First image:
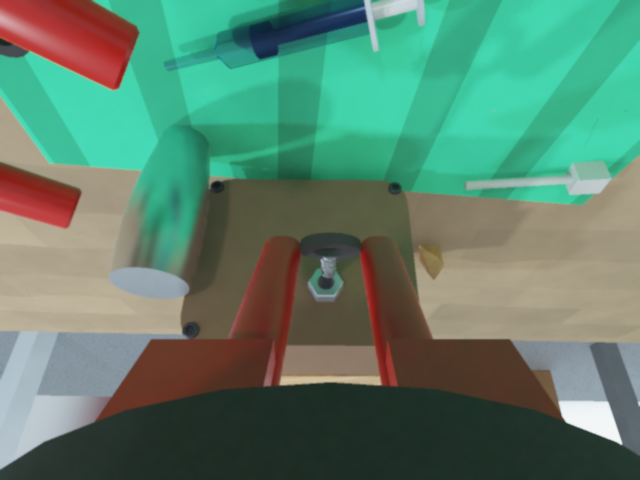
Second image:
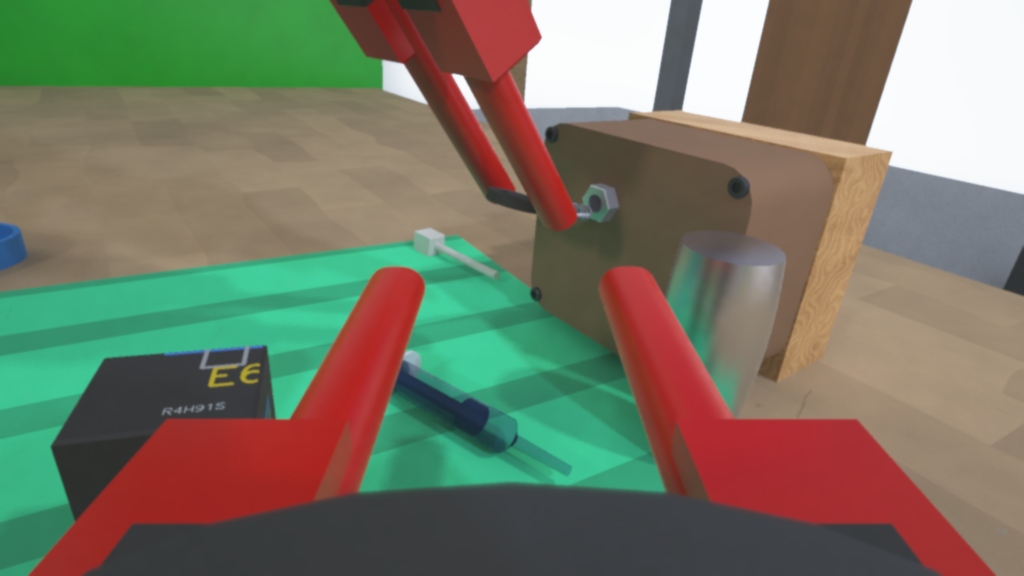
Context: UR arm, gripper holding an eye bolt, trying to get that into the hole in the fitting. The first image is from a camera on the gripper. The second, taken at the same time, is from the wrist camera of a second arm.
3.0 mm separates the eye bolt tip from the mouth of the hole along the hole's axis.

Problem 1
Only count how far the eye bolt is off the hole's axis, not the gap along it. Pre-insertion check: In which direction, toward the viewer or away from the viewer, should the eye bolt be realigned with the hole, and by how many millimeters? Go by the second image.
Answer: Toward the viewer, 2.3 mm

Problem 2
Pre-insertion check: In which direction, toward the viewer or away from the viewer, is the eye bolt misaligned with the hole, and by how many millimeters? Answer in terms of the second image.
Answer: Away from the viewer, 2.3 mm

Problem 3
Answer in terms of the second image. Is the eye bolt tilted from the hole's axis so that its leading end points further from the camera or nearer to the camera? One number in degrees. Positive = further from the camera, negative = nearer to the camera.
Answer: 5

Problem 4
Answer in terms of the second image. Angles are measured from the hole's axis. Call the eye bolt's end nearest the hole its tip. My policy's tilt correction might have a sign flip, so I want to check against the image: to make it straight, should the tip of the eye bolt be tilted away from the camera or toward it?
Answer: The tip should be tilted toward the camera.

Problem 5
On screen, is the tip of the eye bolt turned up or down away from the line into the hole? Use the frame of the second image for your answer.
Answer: down

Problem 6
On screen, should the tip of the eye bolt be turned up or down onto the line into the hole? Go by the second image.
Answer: up
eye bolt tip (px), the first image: (328, 270)
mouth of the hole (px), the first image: (325, 281)
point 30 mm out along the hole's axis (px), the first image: (326, 243)
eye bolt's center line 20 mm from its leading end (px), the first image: (329, 258)
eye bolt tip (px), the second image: (585, 213)
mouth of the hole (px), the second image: (594, 203)
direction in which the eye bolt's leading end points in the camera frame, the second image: [0.76, 0.04, 0.65]
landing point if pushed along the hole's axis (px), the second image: (591, 212)
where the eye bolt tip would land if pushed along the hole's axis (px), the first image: (328, 273)
